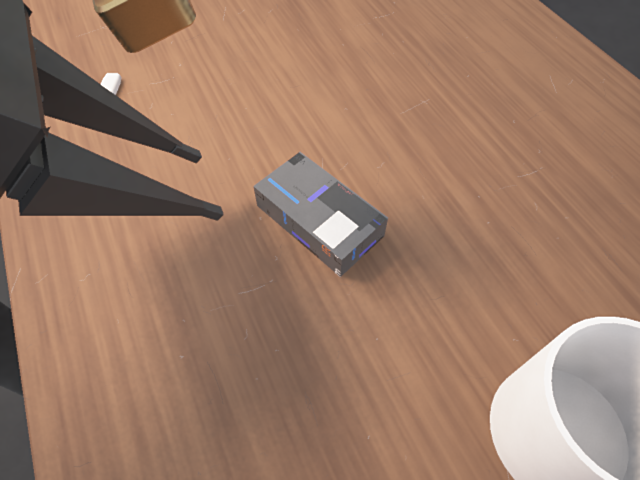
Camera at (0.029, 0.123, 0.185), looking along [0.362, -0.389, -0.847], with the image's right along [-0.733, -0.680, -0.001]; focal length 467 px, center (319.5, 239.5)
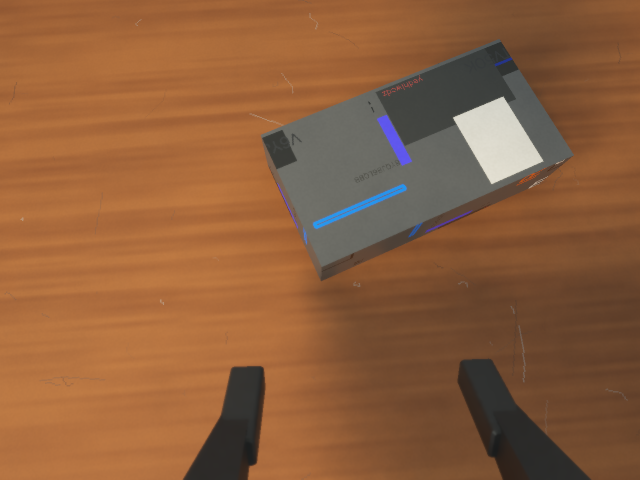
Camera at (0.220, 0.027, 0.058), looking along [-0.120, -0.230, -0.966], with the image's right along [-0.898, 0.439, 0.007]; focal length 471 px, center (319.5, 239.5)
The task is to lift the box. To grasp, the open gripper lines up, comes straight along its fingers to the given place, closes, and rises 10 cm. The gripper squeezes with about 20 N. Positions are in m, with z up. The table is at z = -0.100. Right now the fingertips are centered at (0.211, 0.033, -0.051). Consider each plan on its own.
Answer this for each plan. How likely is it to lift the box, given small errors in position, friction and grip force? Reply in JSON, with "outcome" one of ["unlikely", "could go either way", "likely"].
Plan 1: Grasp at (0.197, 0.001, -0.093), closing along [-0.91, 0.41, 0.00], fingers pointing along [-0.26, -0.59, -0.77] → {"outcome": "unlikely"}
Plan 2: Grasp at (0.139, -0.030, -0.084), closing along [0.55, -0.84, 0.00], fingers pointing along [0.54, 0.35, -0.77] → {"outcome": "unlikely"}
